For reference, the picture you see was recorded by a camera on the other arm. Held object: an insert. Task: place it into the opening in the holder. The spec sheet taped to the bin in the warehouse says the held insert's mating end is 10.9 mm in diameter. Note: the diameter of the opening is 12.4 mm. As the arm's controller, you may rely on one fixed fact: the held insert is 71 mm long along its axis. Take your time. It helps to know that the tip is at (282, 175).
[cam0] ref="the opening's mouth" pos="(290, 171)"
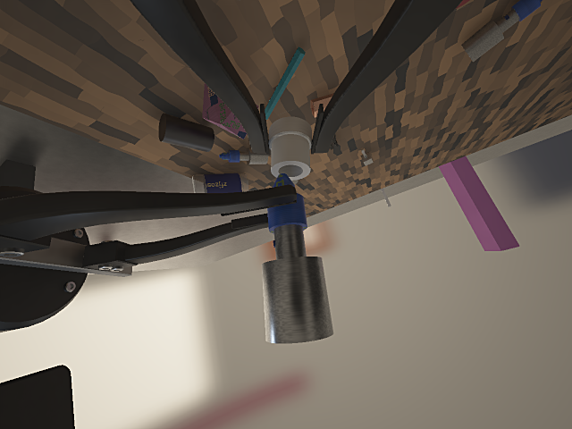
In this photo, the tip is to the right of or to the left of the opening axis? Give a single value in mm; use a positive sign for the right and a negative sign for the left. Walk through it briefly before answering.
Tip at (282, 175), opening at (290, 171)
Gap along the axis ≈ 2.8 mm
Pushed straight in, it lands at (282, 170)
Its miss has a component of 8.0 px to the left
Scale that way ≈ 1.98 px/mm
Offset = 8.0 / 1.98 = 4.0 mm
Final answer: -4.0
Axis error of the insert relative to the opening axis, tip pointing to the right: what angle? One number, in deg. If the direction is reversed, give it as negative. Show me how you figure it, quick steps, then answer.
Tip at (282, 175)
50 mm back along its center line: (293, 279)
If it were straight, that would be at (281, 280)
The difference has a component of 11.7 px to the right
At about 2.37 px/mm, that's 11.7 / 2.37 = 4.9 mm
Its tail end leans asin(4.9 / 50) = 6° that way, so its tip points to the left
Final answer: -6
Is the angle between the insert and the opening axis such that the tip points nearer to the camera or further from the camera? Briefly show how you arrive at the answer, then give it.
If it were straight, the insert would be seen about 62° from end-on
It's seen about 59° from end-on
Its tail end leans 62 - 59 = 3° nearer to the camera, so its tip points further from the camera
Final answer: Further
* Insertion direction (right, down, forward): [0.00, -0.95, 0.30]
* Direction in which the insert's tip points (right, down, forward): [-0.10, -0.93, 0.35]
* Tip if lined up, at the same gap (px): (290, 176)
